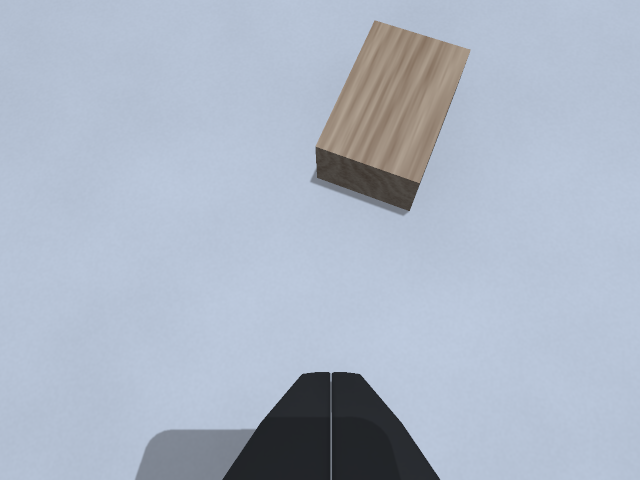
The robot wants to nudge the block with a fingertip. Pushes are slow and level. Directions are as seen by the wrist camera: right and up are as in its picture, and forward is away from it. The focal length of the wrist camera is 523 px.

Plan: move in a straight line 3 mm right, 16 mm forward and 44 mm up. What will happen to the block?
It slides, and turns clockwise by about 5° (seen from above).
